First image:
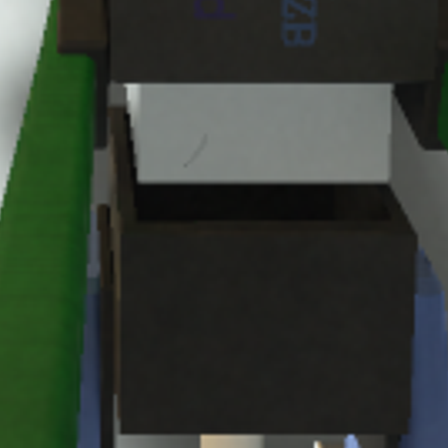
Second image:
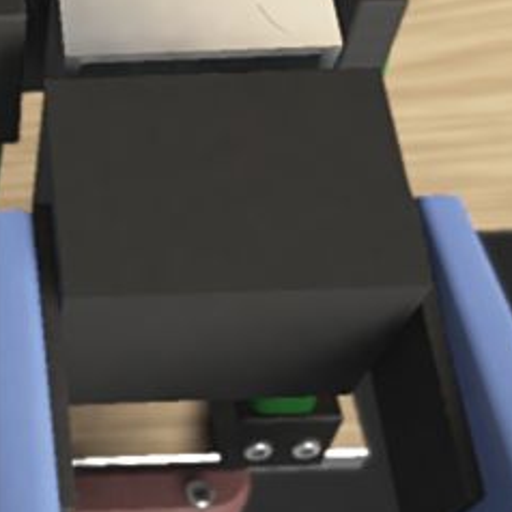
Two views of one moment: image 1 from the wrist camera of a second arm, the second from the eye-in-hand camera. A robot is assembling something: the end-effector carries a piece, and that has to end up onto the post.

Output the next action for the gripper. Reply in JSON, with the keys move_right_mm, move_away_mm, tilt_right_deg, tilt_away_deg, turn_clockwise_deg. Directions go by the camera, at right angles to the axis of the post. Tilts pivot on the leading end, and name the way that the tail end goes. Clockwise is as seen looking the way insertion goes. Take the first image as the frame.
{"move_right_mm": -0.2, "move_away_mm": -0.2, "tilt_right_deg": 0, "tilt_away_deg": 0, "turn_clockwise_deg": 0}
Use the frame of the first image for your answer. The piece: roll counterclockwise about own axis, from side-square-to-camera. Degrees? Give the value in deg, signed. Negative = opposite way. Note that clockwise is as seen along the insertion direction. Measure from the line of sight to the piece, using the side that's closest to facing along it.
-12
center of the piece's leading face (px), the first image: (246, 161)
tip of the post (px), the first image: (245, 127)
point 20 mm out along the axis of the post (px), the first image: (241, 279)
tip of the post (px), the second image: (186, 112)
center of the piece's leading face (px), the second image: (189, 146)
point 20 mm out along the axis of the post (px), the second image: (210, 274)
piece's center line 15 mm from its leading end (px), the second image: (207, 269)
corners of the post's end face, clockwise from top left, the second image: (65, 56), (342, 45), (290, 160), (50, 169)
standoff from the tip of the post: 4.5 mm
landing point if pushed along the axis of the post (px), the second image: (184, 111)
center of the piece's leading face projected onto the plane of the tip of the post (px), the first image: (246, 127)
